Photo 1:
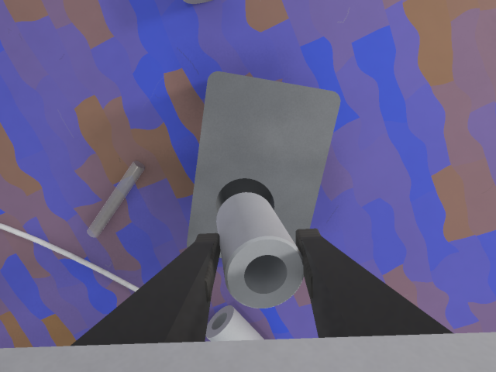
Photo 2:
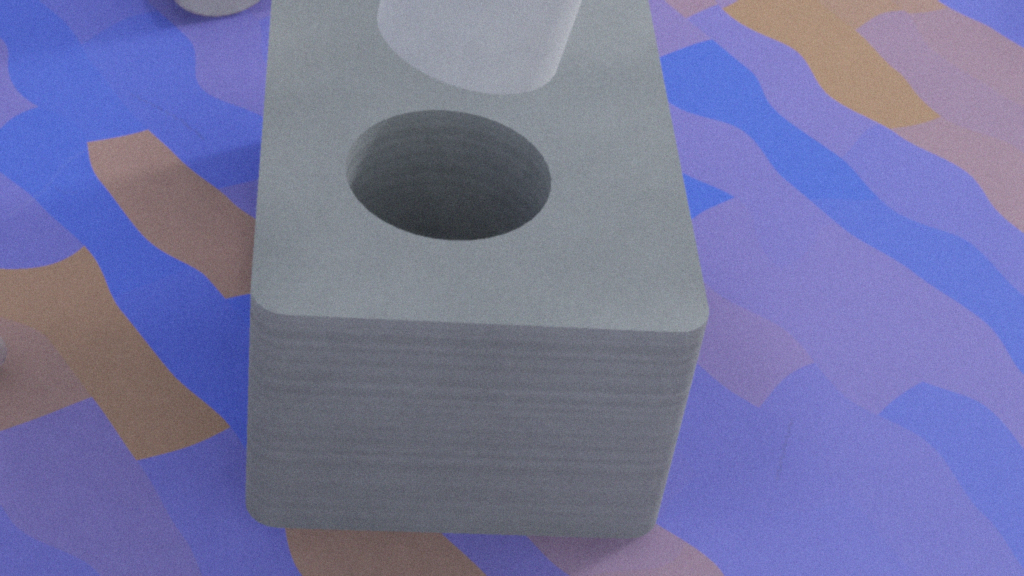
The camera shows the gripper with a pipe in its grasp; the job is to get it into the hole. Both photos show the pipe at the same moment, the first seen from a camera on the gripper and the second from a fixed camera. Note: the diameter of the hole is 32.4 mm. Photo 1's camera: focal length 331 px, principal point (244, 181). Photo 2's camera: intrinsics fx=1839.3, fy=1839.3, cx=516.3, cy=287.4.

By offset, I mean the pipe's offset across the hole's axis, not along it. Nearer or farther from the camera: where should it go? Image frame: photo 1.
farther
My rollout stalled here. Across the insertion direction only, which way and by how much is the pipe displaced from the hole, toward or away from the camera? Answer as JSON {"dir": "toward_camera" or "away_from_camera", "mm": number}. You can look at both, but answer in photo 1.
{"dir": "toward_camera", "mm": 2.3}
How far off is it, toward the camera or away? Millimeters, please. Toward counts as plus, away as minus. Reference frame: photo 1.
+2.3 mm
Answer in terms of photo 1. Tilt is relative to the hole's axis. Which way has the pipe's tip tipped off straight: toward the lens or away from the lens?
Away from the lens, by 1.8°.
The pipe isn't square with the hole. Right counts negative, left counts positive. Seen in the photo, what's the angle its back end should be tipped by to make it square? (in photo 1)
10.3°
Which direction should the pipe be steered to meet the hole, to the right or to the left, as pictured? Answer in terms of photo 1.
It should be steered to the left.
